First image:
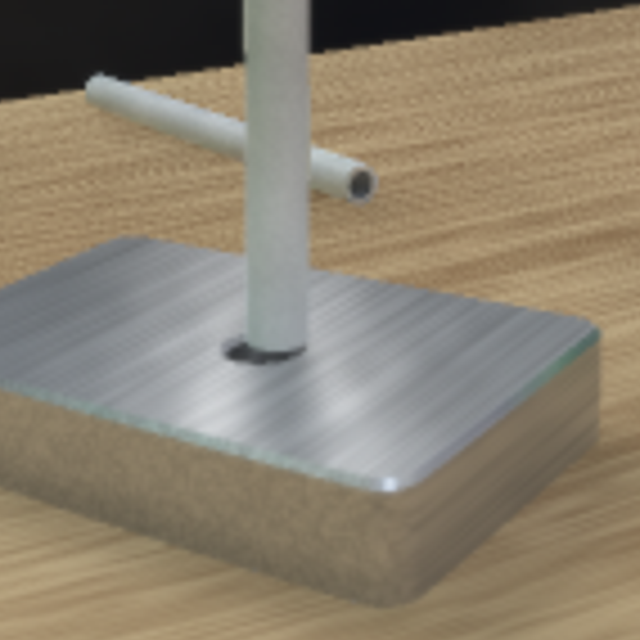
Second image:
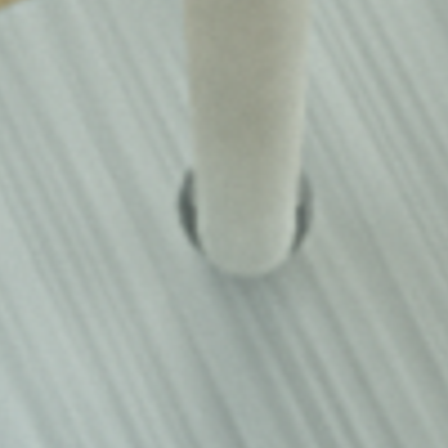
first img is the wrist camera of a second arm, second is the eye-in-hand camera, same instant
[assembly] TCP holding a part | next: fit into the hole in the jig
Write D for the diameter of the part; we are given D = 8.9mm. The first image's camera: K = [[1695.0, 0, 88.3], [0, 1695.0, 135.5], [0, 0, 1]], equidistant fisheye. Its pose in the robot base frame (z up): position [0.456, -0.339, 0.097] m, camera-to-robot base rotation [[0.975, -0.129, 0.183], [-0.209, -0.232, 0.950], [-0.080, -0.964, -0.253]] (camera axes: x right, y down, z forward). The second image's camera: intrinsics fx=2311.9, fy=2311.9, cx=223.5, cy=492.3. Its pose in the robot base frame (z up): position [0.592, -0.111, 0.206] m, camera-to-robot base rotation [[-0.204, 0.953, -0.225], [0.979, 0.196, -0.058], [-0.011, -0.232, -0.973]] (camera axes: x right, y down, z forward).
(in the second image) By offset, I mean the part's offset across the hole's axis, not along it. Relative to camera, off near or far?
Near
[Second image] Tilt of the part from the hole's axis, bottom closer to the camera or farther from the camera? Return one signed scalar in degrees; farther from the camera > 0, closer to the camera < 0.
+3
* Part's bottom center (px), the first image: (277, 340)
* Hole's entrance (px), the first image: (262, 346)
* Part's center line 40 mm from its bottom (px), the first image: (277, 62)
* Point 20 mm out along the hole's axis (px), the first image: (255, 212)
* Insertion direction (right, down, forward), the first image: [0.08, 0.96, 0.25]
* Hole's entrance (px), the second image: (245, 204)
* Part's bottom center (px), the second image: (246, 229)
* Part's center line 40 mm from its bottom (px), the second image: (246, 72)
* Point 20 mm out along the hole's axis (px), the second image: (245, 119)
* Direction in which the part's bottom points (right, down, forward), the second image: [0.01, 0.18, 0.98]
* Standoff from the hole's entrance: 0 mm
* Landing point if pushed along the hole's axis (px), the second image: (246, 230)
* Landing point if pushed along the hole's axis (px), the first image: (277, 342)
